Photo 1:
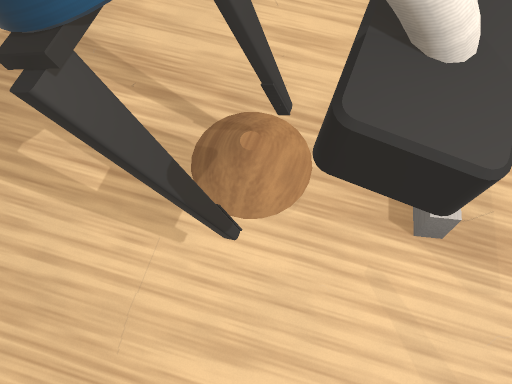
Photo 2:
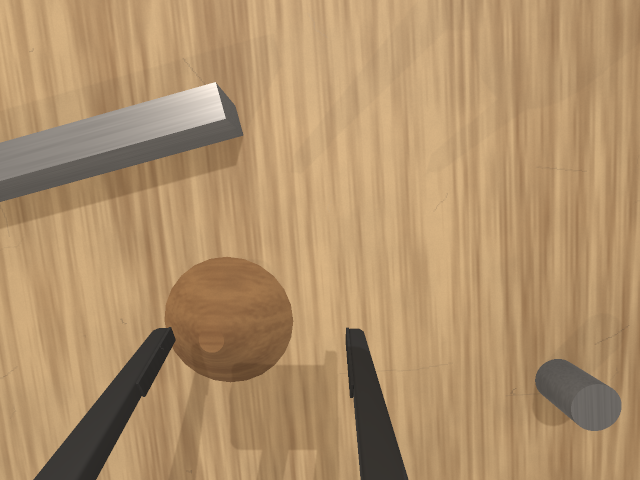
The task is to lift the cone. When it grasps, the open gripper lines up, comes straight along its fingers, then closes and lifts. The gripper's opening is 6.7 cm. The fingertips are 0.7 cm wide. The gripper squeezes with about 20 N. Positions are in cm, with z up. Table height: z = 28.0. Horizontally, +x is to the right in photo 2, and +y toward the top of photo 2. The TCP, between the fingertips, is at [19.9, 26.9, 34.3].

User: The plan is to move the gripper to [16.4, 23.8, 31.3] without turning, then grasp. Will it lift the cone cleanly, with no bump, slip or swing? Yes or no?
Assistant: No
